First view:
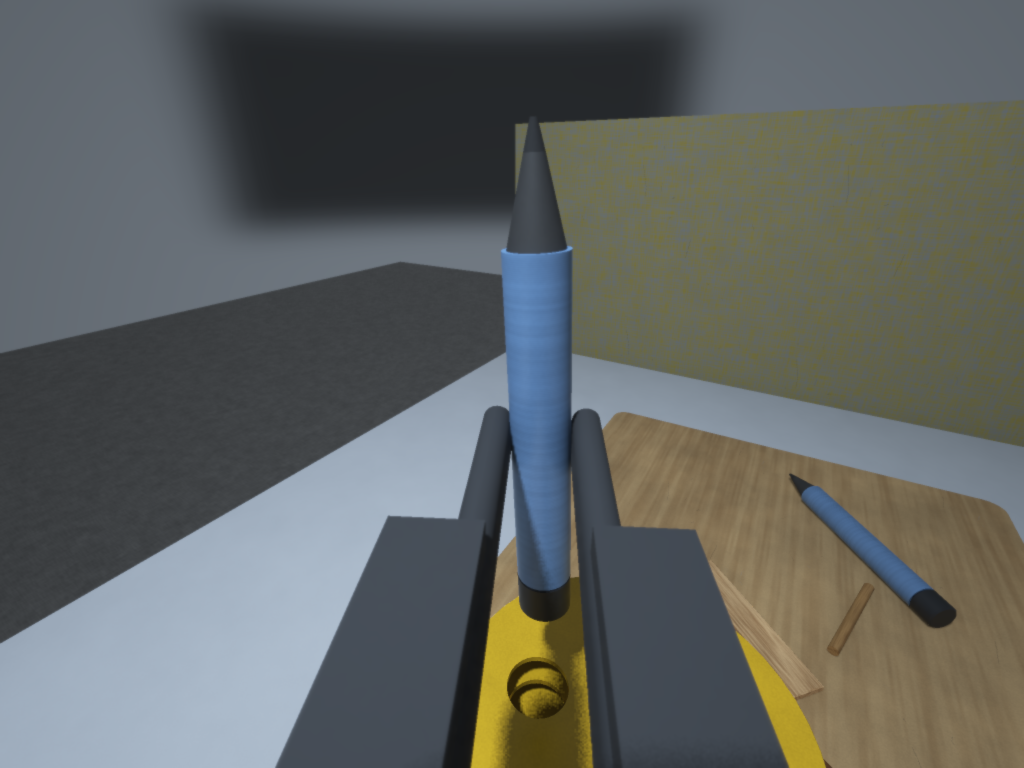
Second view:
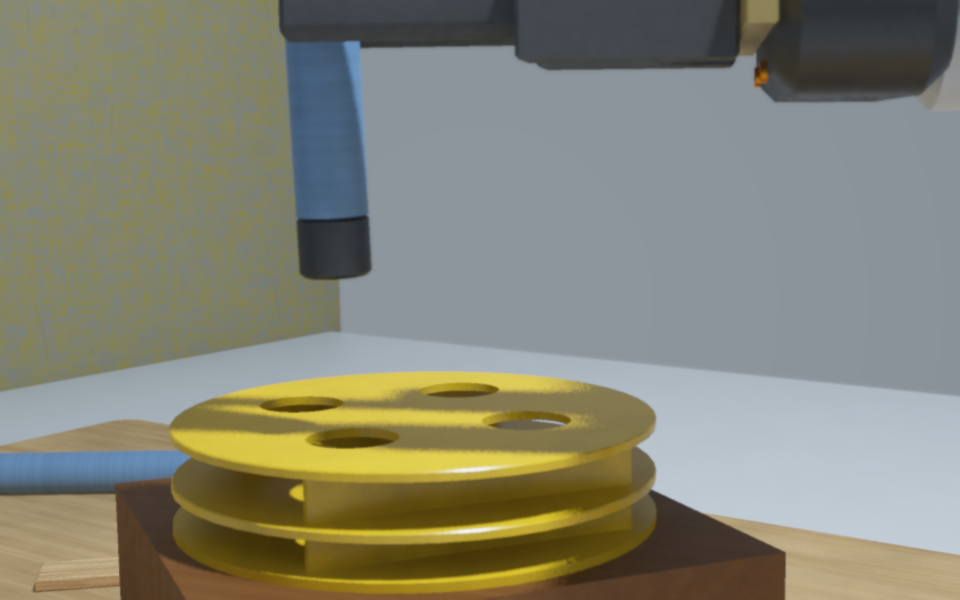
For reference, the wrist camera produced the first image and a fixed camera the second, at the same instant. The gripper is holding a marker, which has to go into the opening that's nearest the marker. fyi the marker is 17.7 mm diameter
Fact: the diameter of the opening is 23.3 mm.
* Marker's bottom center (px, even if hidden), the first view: (544, 602)
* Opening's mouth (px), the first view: (537, 685)
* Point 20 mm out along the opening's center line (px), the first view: (538, 650)
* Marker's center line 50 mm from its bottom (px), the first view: (541, 481)
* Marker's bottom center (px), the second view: (336, 275)
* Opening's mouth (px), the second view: (352, 438)
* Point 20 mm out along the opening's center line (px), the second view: (350, 357)
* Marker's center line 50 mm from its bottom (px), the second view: (323, 67)
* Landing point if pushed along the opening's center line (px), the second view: (340, 436)
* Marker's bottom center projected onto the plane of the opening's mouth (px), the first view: (541, 677)
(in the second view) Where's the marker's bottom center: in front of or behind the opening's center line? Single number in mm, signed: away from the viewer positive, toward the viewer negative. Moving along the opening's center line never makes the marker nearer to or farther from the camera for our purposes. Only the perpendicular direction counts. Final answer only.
+2
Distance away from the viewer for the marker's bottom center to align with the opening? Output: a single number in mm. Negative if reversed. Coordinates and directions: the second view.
-2
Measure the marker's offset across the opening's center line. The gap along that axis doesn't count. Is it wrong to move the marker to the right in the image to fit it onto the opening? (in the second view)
No
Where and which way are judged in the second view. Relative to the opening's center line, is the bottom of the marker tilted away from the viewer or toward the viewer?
Away
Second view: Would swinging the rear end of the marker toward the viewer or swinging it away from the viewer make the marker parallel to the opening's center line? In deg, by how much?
Away, 2°
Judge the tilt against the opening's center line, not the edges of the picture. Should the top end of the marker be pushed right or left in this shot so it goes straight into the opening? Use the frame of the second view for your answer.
Right.
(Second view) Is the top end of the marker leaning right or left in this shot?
Left.
